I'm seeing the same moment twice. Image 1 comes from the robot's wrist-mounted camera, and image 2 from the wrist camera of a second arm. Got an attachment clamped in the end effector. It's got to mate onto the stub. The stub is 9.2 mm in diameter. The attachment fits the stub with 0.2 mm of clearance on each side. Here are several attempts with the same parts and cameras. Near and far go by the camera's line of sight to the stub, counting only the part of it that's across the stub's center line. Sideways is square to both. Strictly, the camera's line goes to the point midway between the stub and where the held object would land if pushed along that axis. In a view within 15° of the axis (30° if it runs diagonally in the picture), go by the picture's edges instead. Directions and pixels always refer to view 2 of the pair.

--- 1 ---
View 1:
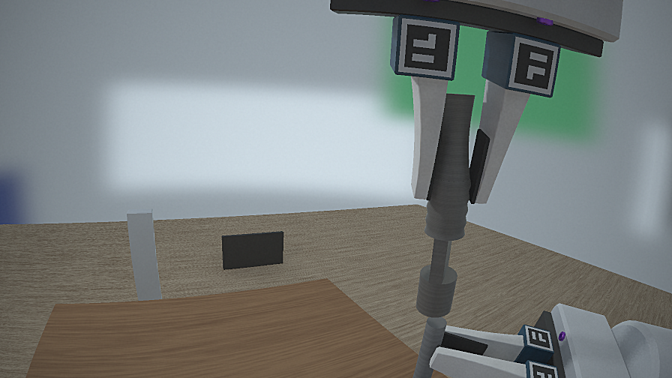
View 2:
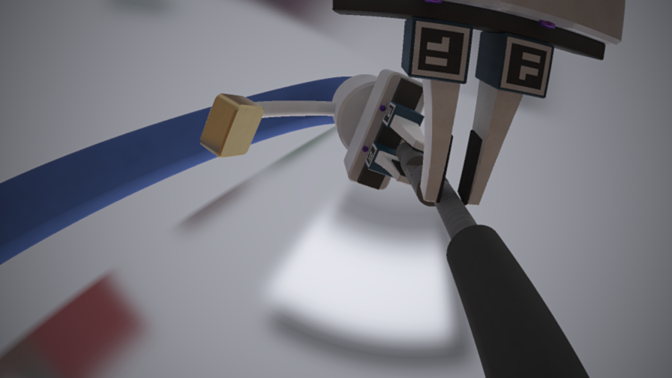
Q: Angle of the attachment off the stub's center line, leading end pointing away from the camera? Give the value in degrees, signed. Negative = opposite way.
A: 0

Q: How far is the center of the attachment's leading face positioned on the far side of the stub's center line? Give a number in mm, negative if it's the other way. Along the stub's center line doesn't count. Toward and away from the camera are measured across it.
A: 1.8

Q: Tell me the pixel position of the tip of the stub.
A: (440, 190)

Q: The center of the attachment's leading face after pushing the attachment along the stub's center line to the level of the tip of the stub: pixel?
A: (437, 197)

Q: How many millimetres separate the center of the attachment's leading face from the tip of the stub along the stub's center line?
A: 8.6 mm

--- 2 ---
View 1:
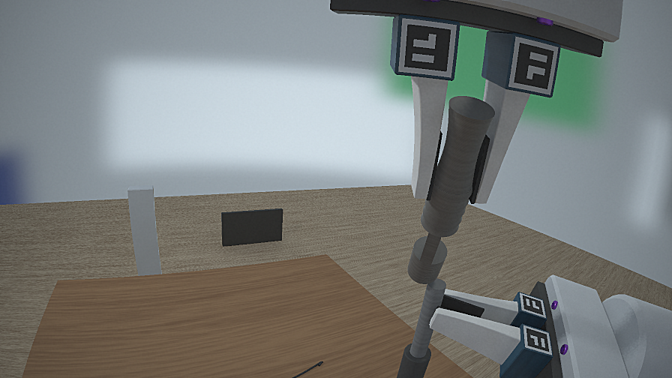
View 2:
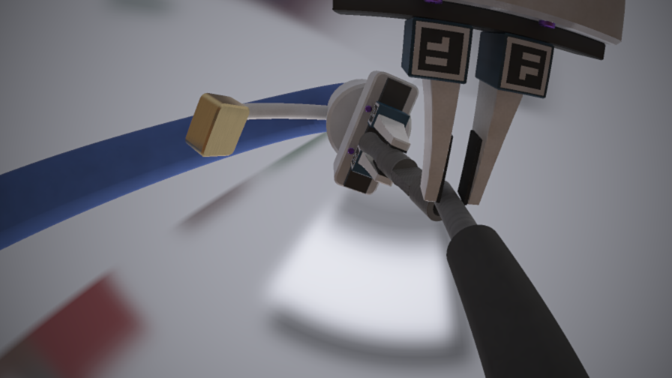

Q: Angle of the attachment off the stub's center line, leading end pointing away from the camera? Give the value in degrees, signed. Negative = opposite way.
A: 19

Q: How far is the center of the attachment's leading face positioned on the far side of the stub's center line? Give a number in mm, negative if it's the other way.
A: 8.2

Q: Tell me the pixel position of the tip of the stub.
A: (440, 190)

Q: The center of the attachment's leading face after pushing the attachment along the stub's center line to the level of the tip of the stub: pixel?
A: (444, 209)

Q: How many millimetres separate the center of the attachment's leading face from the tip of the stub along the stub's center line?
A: 3.7 mm

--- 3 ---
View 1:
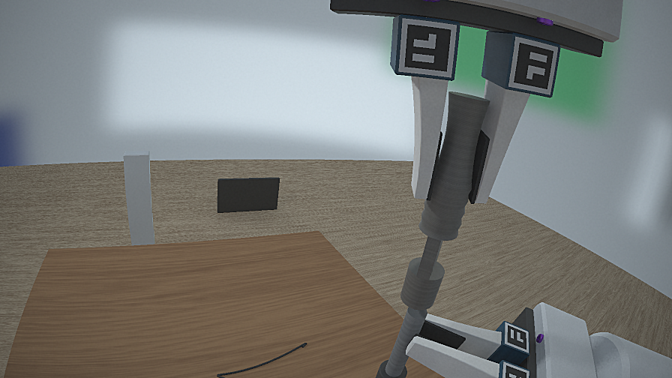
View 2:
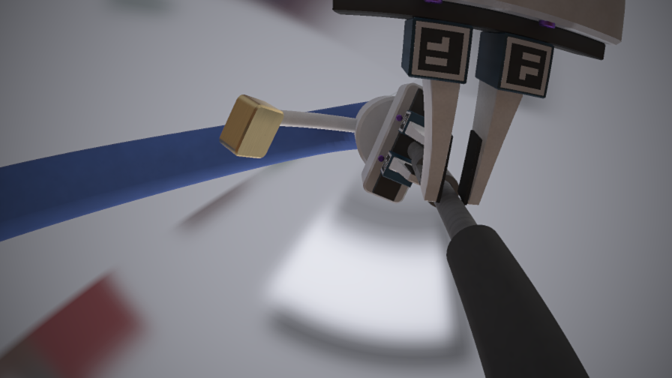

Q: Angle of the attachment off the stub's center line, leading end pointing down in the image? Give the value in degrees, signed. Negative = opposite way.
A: -1

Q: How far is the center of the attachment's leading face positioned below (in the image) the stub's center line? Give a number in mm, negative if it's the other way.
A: 2.3

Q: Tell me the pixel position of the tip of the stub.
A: (440, 190)

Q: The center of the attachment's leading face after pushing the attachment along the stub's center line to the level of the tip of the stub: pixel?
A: (445, 196)

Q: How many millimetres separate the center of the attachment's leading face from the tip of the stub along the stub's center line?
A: 5.4 mm

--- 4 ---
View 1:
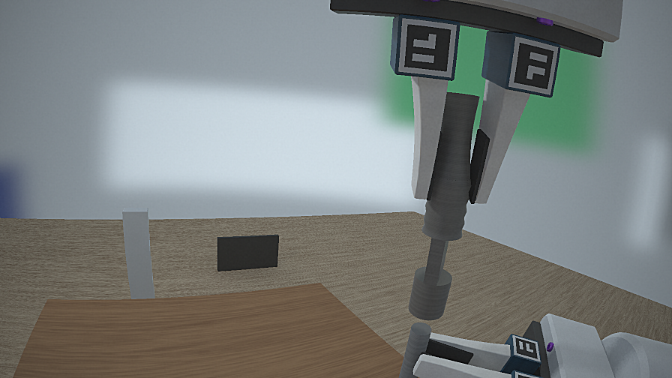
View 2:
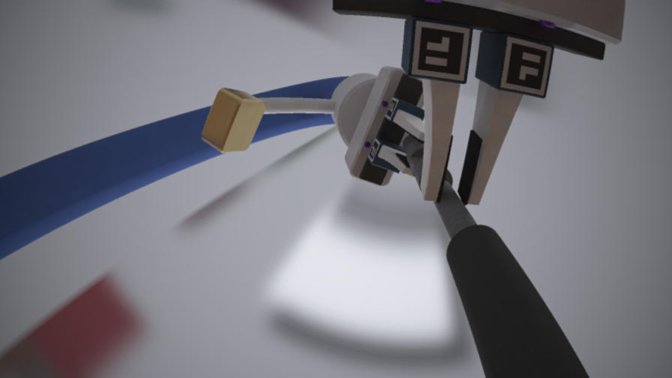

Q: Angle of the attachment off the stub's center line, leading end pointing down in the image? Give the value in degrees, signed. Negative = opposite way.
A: 0

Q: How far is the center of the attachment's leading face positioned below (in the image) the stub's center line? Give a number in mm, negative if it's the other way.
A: 0.0

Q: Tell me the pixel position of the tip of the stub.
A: (440, 190)

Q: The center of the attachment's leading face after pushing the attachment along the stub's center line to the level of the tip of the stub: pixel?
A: (440, 190)

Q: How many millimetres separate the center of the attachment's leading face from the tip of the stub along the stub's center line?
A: 10.5 mm

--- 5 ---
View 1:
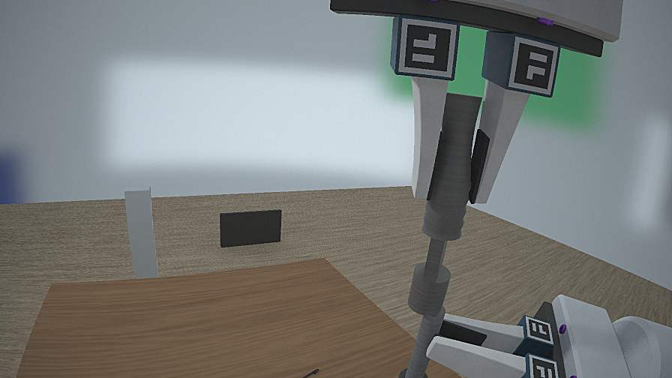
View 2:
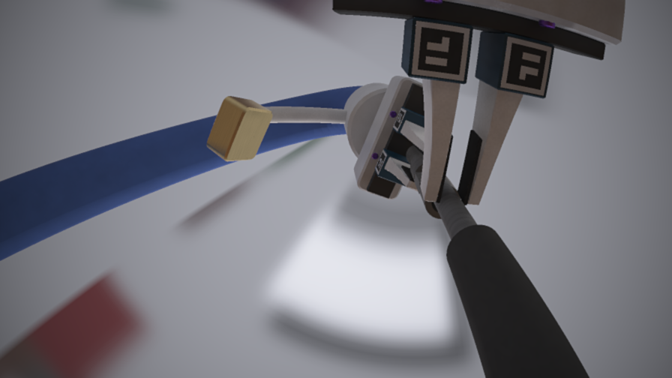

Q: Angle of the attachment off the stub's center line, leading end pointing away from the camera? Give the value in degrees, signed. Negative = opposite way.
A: 0

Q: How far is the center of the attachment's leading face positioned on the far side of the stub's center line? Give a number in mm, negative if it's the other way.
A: 5.1

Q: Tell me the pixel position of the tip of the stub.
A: (440, 190)

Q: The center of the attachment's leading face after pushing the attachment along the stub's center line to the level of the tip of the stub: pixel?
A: (443, 202)

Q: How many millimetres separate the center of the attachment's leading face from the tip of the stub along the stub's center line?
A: 0.2 mm

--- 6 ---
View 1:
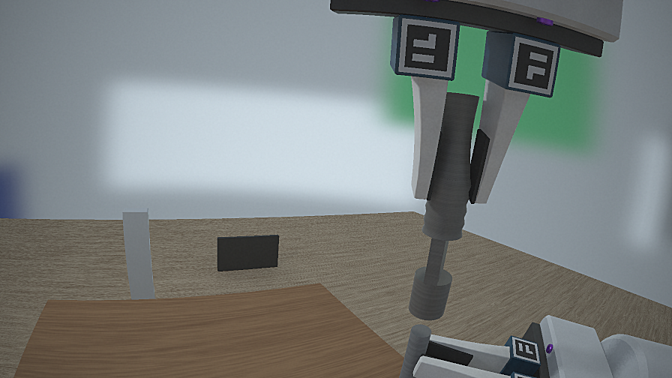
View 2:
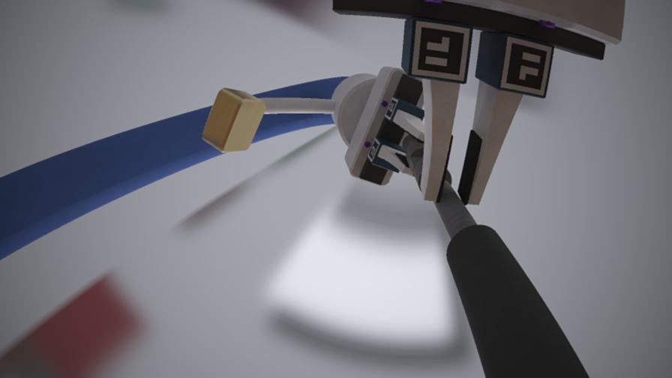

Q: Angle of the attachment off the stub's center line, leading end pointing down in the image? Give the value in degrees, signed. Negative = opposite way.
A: 0

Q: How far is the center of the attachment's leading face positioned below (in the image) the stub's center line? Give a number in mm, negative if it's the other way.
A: 0.1

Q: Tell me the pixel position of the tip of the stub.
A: (440, 190)

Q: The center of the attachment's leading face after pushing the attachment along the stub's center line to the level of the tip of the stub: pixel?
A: (440, 190)

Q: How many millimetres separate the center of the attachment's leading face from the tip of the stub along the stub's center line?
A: 11.7 mm
